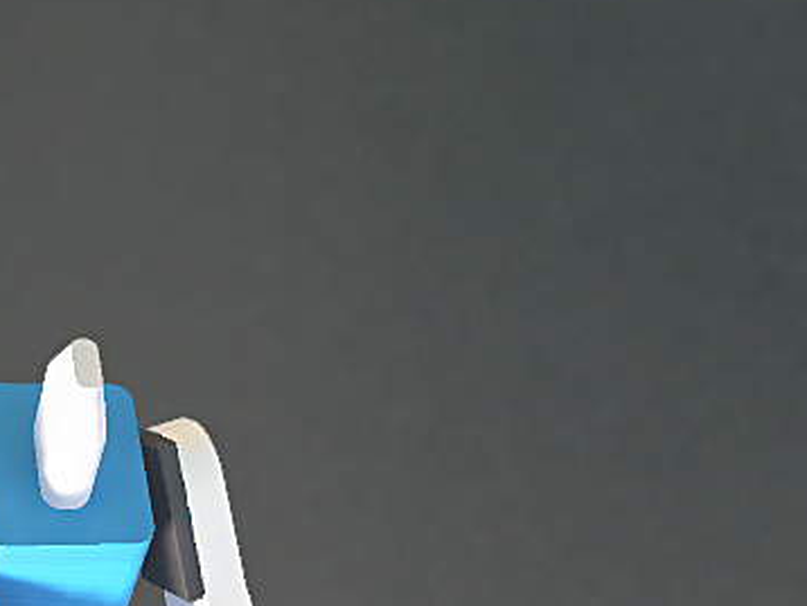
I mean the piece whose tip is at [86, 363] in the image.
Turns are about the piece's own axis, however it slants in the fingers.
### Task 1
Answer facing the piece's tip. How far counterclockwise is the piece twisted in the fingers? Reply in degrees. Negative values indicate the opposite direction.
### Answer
-18
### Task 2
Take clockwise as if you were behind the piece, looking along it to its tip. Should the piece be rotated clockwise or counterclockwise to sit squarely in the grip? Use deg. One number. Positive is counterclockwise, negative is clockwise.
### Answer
-18
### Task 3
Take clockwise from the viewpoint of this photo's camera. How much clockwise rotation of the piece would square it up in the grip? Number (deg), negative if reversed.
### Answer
-18
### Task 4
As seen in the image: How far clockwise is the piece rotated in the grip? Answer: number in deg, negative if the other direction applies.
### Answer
18
